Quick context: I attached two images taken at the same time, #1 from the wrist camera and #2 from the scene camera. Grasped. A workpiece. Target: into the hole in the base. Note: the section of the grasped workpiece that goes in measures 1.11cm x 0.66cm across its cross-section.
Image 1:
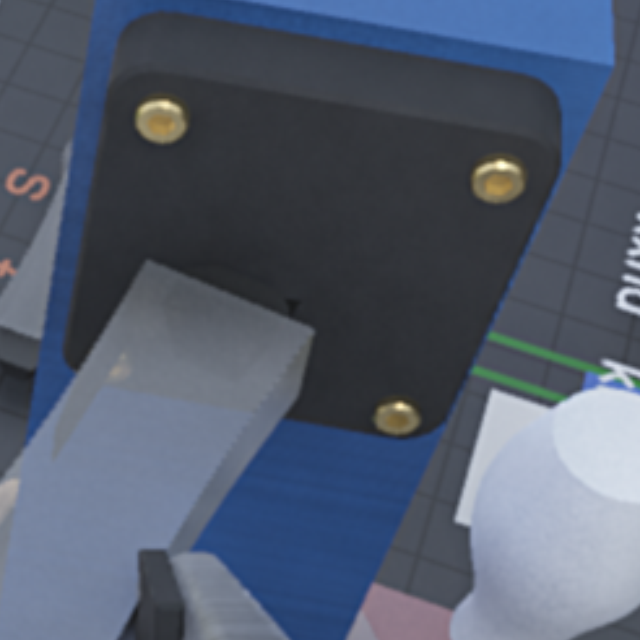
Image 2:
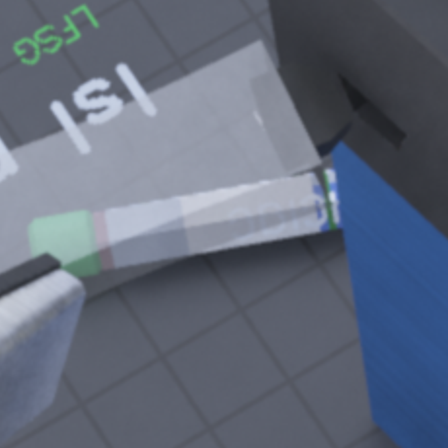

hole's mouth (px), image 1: (240, 314)
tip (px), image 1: (246, 292)
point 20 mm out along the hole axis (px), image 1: (222, 467)
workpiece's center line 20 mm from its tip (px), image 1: (156, 428)
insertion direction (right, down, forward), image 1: [0.17, -0.80, 0.58]
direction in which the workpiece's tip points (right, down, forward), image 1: [0.49, -0.69, 0.53]
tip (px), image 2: (341, 104)
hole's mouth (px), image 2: (373, 117)
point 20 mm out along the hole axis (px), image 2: (244, 229)
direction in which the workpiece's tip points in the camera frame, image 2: [0.91, -0.39, 0.14]
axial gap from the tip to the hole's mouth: 0.4 cm
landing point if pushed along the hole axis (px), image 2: (366, 83)
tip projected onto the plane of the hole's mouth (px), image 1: (250, 264)
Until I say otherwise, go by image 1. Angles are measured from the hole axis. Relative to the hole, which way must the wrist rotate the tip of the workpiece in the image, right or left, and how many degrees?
Left, 19.9 degrees
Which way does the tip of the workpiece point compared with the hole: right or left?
Right
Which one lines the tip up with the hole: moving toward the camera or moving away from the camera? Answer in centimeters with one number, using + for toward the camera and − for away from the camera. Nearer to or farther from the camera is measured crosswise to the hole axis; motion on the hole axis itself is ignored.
-0.8
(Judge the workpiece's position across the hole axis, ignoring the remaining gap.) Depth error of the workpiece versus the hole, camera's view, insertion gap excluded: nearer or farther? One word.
nearer
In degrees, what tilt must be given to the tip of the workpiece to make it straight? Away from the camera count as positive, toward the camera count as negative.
-2.1°
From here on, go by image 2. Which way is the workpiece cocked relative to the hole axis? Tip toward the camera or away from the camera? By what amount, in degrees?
toward, 8.3°
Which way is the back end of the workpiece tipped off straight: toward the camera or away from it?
The back end is tipped away from the camera.
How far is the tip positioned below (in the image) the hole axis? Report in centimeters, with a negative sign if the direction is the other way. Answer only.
-0.3
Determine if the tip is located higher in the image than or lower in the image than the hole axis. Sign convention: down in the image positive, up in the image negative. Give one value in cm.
-0.3
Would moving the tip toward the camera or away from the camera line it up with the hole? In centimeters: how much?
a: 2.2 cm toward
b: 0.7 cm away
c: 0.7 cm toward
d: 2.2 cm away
b
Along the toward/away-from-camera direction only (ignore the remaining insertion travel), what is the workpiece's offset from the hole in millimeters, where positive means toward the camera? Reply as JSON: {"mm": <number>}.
{"mm": 7}
